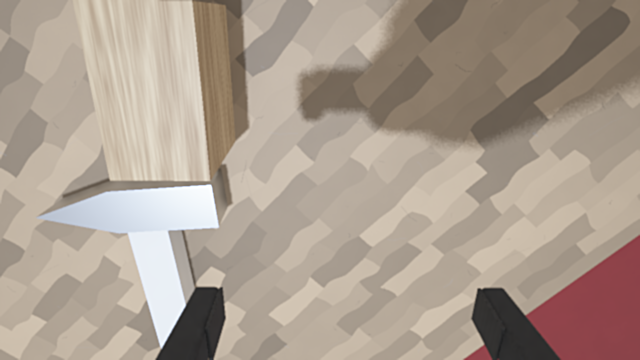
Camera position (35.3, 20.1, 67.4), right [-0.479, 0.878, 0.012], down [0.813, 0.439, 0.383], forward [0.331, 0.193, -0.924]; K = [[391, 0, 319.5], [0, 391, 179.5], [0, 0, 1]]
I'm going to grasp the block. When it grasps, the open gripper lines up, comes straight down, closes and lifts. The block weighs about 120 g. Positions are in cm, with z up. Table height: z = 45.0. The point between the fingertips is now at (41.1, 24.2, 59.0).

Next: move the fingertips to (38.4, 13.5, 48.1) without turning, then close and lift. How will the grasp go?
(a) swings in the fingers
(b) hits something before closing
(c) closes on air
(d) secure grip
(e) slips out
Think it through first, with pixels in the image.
Open fingertips: (78, 4) and (228, 7)
Their height above the table: 3.1 cm
Way in: clear.
The fingers overlap it by 3.0 cm from their tips.
Width at the pads: 4.4 cm
Once gripped, the pads press on it head-on.
Weight: about 120 g
Center of mass: (172, 86), 3.6 cm horizontally from the middle of where it's gripped
The pads can hold that.
Answer: d

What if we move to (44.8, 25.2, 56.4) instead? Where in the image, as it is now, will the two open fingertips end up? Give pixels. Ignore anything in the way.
(224, 337) and (406, 337)

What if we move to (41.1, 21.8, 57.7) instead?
(155, 239) and (389, 240)

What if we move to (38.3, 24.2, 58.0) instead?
(274, 201) and (523, 203)
